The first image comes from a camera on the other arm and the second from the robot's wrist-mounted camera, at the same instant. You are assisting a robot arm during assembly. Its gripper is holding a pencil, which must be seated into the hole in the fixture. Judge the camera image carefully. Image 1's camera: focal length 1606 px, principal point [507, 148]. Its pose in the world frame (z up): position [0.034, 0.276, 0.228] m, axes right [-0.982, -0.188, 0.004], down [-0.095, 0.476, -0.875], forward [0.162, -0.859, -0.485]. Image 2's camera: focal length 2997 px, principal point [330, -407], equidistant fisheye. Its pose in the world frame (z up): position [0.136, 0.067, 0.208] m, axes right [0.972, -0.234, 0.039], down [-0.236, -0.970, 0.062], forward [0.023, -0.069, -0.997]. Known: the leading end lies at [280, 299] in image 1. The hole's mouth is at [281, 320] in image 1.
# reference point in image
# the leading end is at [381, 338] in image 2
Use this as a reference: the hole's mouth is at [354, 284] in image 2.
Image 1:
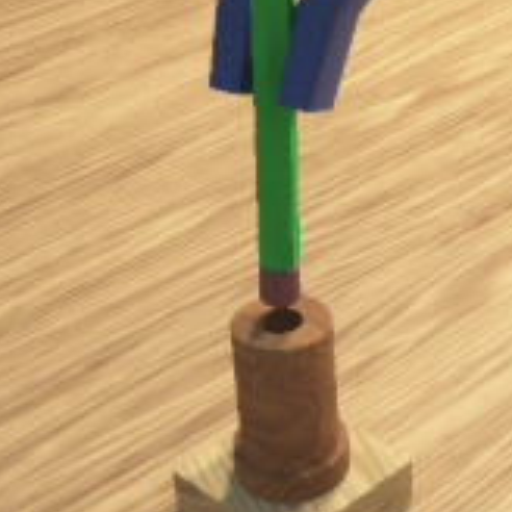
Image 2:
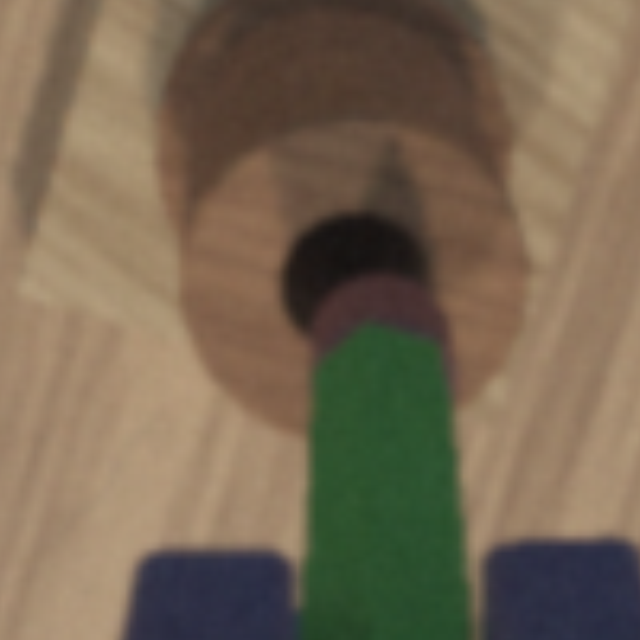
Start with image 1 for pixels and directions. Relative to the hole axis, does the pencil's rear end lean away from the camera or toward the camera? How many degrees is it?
toward, 1.2°
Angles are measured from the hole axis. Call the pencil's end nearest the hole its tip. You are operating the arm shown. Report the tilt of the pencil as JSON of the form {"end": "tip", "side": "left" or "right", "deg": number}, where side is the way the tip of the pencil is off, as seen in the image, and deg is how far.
{"end": "tip", "side": "left", "deg": 2.4}
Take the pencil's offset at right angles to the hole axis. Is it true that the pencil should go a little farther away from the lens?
No
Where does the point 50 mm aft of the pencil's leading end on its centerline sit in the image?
[274, 88]
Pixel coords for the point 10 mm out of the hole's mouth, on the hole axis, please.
[278, 280]
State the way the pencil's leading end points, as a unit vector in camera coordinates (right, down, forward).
[-0.05, 0.87, 0.50]
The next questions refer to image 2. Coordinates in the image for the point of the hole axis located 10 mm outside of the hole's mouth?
[363, 334]
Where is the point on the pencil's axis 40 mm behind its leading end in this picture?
[389, 600]
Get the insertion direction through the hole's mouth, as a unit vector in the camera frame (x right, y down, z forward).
[-0.04, -0.06, 1.00]
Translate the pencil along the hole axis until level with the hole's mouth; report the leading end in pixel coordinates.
[378, 321]
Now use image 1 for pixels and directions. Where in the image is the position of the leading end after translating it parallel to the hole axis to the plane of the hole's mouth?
[281, 313]
